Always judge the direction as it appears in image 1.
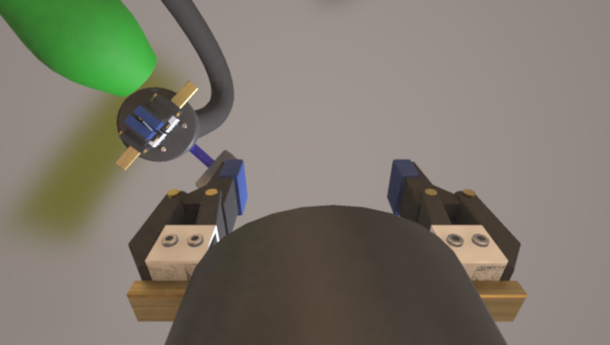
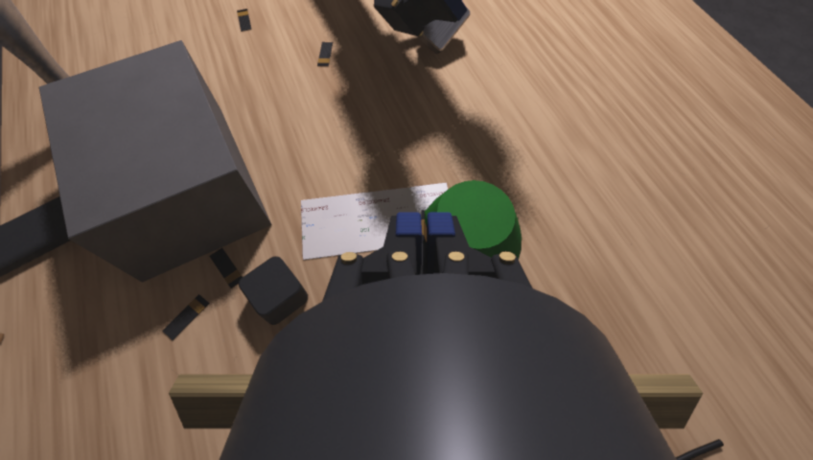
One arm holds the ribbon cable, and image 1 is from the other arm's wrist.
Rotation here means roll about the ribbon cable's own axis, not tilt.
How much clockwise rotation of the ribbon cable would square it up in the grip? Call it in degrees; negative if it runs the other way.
-10
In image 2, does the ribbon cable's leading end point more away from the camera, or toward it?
Away
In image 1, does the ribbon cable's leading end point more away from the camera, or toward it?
Toward
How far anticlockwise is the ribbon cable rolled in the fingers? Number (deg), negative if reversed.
-10
